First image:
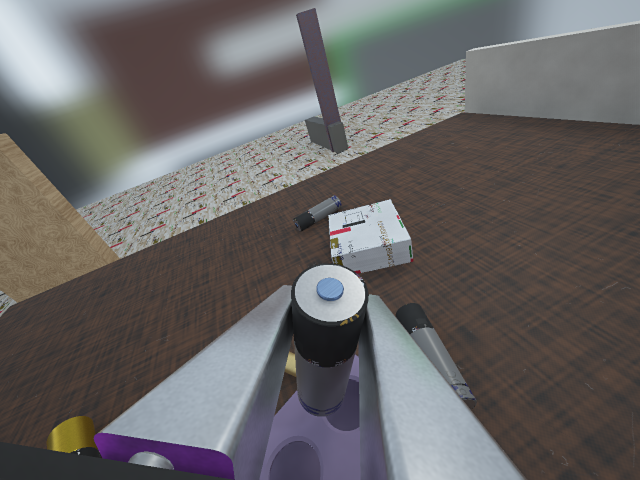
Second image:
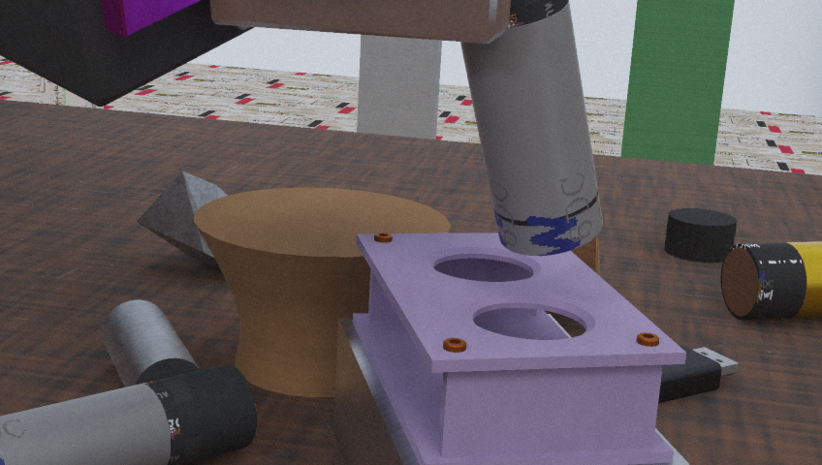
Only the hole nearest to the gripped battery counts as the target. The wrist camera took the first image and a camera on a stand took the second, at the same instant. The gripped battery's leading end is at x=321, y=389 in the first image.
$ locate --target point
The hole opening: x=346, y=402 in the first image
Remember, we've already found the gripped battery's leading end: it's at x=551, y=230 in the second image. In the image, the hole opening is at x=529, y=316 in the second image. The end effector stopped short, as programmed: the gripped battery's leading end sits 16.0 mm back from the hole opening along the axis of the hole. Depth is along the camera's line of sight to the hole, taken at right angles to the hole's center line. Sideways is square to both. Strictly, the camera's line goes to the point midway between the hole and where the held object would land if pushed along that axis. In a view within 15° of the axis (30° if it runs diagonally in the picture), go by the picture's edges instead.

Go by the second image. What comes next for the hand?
Tilt the gripped battery's tail end 13° right and 13° farther from the camera, pivoting on its leading end. Shift the gripped battery 2.7 mm left and 7.4 mm closer to the camera. Then slide it straight in.
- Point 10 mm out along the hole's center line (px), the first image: x=341, y=391
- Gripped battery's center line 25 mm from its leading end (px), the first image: x=323, y=364
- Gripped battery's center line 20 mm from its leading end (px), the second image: x=535, y=141
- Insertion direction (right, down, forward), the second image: [-0.06, 0.96, 0.28]
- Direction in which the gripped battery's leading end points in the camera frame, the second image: [0.20, 0.87, 0.46]
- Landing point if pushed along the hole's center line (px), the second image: x=544, y=305
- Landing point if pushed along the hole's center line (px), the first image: x=330, y=405

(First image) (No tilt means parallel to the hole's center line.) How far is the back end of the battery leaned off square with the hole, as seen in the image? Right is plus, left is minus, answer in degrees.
13°

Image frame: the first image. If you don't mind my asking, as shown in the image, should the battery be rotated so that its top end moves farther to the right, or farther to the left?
Its top end should move 13° farther to the left.
